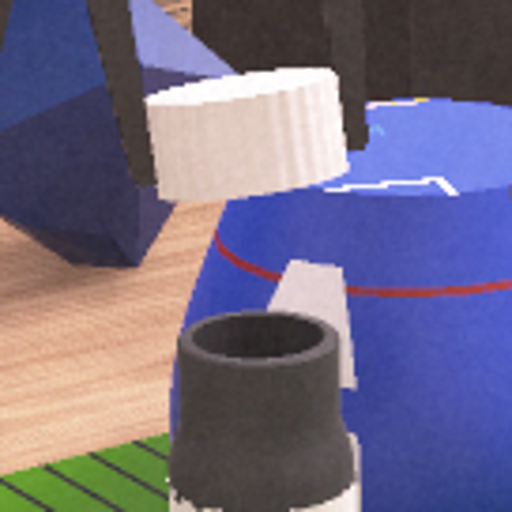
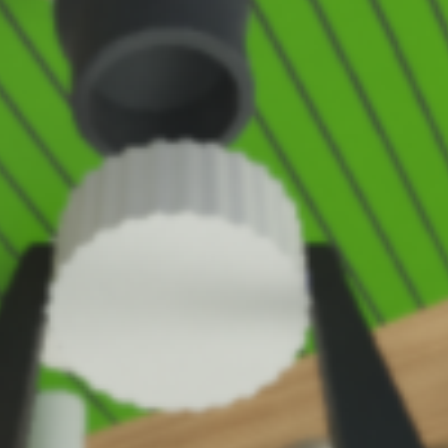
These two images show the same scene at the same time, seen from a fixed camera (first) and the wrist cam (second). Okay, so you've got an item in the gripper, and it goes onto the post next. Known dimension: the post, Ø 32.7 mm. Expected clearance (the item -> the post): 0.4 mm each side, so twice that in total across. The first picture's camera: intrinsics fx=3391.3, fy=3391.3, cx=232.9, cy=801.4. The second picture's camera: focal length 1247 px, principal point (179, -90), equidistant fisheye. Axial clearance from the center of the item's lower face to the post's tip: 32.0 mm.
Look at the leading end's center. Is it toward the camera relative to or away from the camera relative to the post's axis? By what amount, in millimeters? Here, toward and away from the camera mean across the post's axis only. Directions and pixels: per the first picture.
toward, 1.1 mm
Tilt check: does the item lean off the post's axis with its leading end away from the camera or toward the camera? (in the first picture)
toward
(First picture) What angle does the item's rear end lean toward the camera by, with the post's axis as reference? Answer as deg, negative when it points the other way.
-9
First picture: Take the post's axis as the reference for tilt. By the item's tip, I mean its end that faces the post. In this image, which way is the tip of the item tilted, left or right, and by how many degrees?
Right, 7 degrees
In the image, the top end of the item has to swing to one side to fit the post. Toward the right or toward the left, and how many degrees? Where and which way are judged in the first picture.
Toward the right, 7°
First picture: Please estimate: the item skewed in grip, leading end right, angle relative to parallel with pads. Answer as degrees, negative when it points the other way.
0
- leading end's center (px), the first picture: (253, 182)
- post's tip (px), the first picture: (258, 336)
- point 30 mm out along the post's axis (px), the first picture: (254, 190)
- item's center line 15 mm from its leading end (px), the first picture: (242, 105)
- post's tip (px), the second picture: (164, 105)
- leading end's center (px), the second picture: (179, 241)
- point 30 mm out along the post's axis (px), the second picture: (180, 227)
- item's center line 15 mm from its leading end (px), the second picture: (179, 302)
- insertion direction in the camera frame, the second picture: [-0.10, -0.51, 0.86]
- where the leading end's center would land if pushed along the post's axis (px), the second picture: (161, 110)
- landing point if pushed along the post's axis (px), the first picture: (256, 338)
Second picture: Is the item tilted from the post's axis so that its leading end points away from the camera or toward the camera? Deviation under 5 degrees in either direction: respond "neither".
away
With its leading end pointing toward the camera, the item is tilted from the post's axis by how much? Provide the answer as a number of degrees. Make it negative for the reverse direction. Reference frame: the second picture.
-10
